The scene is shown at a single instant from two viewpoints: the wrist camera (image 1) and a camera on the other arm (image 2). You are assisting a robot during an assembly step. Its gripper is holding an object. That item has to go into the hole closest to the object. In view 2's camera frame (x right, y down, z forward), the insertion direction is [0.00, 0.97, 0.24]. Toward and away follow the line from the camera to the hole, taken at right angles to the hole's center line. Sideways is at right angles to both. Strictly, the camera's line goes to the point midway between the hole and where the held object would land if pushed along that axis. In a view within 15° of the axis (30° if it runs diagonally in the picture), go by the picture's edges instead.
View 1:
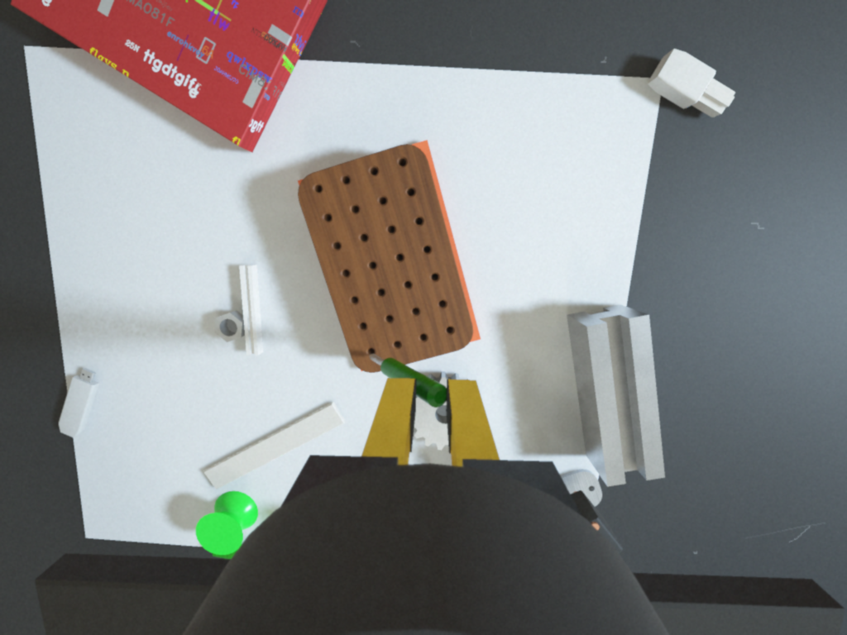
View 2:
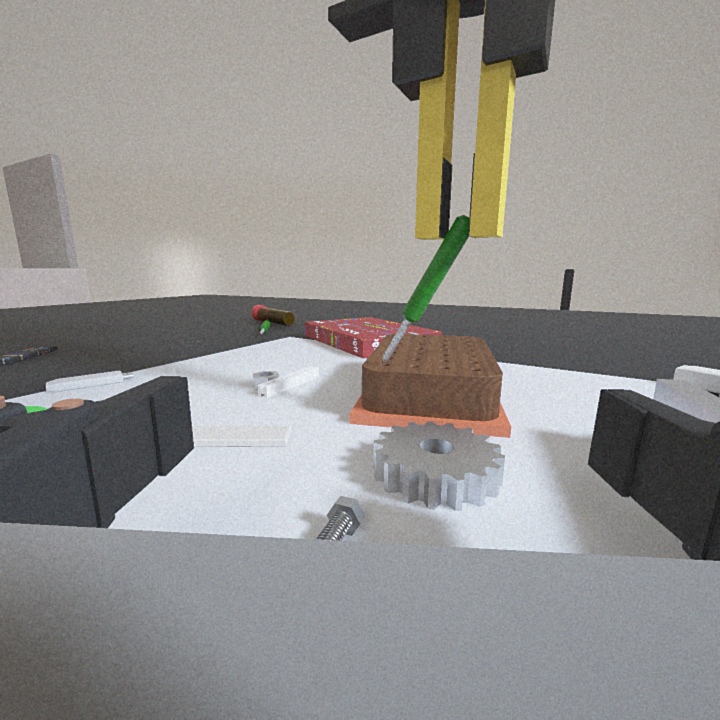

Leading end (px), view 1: [369, 354]
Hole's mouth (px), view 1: [371, 351]
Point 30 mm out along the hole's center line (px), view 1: [361, 370]
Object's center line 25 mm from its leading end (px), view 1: [386, 365]
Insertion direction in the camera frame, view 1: [0.03, -0.19, 0.98]
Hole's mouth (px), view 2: [384, 364]
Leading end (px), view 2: [381, 364]
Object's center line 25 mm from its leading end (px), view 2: [406, 322]
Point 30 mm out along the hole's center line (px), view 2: [385, 305]
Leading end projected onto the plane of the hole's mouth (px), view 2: [381, 365]
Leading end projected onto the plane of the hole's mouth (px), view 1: [369, 354]
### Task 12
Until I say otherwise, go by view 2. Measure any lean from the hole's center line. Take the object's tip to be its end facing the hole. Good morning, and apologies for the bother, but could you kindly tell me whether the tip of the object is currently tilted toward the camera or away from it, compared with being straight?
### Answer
Away
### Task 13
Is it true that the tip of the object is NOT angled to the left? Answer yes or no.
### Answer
no
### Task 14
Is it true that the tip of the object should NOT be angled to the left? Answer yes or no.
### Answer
yes
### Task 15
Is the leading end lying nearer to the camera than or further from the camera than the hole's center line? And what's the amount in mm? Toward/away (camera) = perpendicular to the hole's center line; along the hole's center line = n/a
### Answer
1 mm nearer
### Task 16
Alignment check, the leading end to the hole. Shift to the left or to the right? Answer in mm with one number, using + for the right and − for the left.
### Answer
1
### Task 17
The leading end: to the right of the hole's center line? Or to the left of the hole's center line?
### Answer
Left
